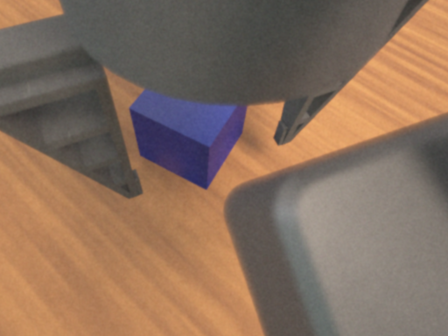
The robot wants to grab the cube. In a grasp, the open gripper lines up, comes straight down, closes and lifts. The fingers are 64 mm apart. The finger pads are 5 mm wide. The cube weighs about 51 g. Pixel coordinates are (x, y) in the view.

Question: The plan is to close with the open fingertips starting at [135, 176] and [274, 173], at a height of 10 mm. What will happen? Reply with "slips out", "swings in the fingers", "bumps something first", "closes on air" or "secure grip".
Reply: slips out
